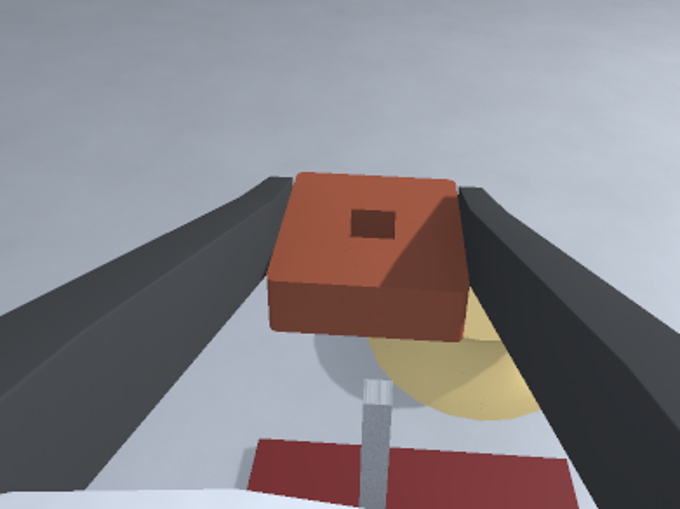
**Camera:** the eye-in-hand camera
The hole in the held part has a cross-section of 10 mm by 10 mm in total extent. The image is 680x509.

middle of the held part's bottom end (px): [370, 271]
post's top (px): [378, 391]
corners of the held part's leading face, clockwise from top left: [298, 215], [450, 223], [464, 344], [267, 332]
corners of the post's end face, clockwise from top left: [364, 378], [392, 380], [392, 405], [362, 403]
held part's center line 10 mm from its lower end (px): [371, 235]
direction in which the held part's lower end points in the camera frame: [-0.03, 0.90, 0.43]

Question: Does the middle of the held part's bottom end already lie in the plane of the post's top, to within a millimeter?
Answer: no
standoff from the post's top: 42.3 mm
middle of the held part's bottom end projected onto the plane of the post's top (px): [365, 399]
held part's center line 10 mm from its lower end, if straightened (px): [371, 235]

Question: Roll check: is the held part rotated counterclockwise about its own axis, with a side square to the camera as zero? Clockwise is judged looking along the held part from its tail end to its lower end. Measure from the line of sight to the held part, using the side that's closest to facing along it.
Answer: no

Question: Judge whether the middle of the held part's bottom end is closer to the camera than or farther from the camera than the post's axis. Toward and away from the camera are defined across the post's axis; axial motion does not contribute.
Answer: closer

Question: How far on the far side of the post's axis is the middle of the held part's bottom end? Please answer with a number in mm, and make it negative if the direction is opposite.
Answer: -2.6
